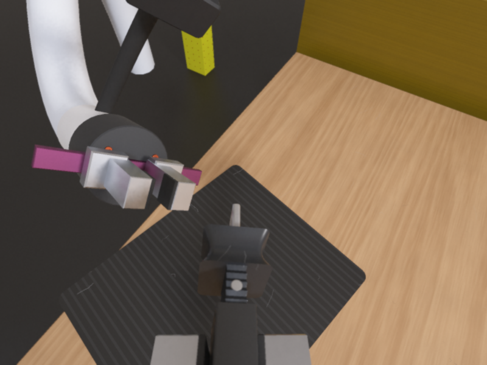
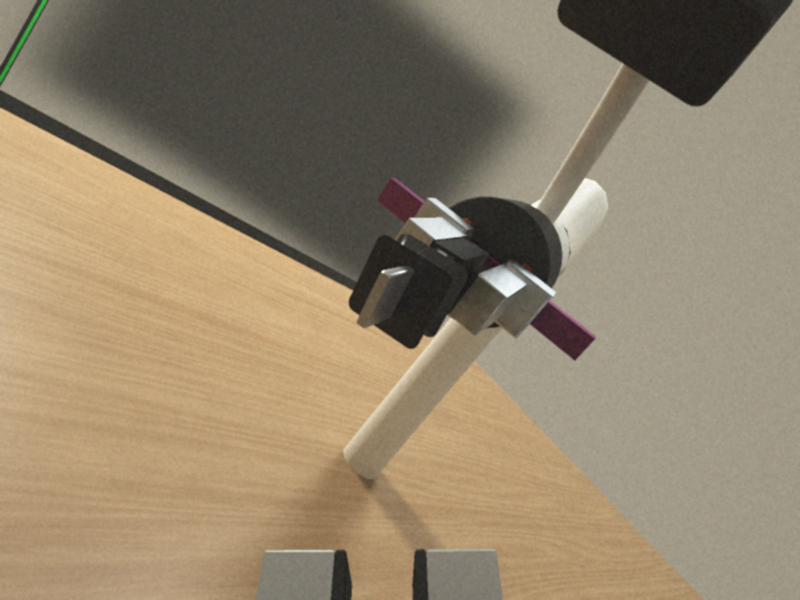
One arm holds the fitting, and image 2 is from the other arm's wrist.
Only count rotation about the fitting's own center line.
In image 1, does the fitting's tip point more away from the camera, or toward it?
away

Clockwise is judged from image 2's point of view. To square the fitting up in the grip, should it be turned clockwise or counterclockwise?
clockwise
